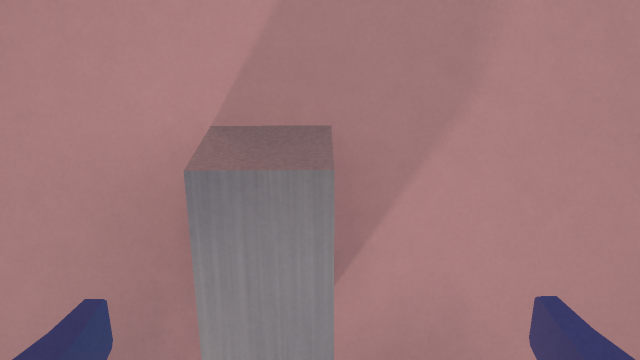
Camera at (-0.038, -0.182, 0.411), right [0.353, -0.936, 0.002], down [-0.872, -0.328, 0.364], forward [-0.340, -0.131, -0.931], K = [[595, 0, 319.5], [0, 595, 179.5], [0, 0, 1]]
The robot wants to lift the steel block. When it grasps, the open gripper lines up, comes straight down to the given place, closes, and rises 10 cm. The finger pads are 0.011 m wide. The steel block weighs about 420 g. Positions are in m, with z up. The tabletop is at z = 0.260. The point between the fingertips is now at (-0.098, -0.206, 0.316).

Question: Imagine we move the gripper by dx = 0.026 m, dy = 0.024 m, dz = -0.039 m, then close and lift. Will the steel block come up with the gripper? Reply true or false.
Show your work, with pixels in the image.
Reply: Open fingertips: (91, 98) and (436, 95)
Their height above the table: 0.017 m
Way in: clear.
Between the pads: nothing. They close 0.006 m to the side of it.
Answer: false
